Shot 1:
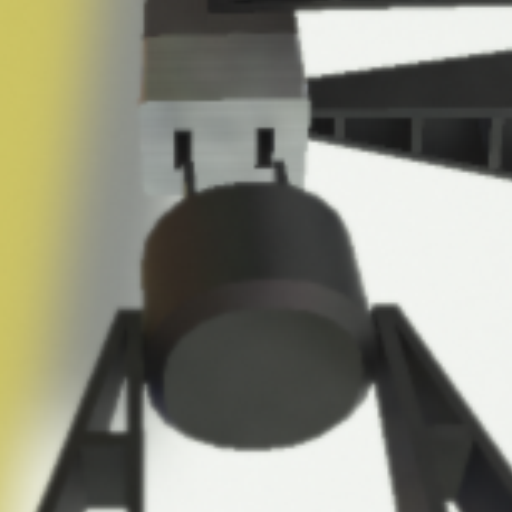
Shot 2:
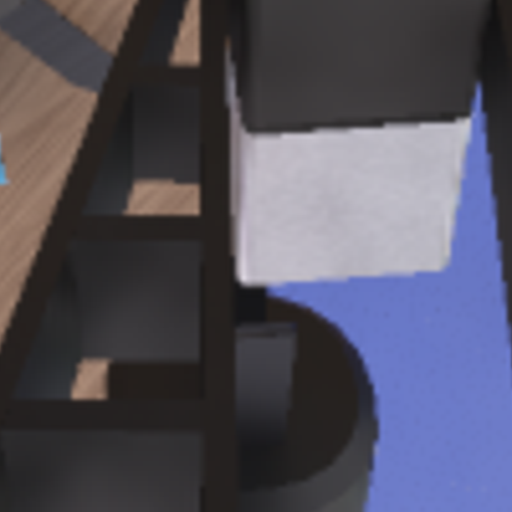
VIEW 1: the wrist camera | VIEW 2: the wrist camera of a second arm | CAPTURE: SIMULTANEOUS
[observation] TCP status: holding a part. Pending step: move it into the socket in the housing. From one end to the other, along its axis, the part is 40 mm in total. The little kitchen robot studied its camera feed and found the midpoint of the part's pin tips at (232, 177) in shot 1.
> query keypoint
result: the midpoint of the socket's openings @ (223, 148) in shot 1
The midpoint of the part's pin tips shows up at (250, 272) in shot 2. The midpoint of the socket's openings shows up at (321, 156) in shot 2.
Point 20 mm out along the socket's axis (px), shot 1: (227, 232)
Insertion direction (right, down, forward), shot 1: [0.04, -0.67, 0.74]
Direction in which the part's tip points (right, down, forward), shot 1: [-0.02, -0.64, 0.77]
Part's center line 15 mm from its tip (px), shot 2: (242, 370)
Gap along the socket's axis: 15.3 mm
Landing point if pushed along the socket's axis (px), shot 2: (254, 168)
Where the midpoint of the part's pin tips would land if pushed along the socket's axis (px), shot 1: (229, 116)

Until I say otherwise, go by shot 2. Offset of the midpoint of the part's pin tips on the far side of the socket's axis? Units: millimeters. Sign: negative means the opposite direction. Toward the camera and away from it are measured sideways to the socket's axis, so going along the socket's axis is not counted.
-1.9

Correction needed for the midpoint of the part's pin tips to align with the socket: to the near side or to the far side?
Far side

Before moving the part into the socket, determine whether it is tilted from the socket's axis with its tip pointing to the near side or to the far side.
Far side

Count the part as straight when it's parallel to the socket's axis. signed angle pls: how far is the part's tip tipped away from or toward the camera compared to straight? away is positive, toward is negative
+3°

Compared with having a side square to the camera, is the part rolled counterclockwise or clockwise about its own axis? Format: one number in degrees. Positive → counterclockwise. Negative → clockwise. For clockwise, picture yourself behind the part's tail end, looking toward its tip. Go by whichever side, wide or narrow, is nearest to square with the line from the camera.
-12

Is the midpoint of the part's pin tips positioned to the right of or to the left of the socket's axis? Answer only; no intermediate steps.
Left

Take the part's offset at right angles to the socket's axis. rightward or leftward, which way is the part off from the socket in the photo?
leftward
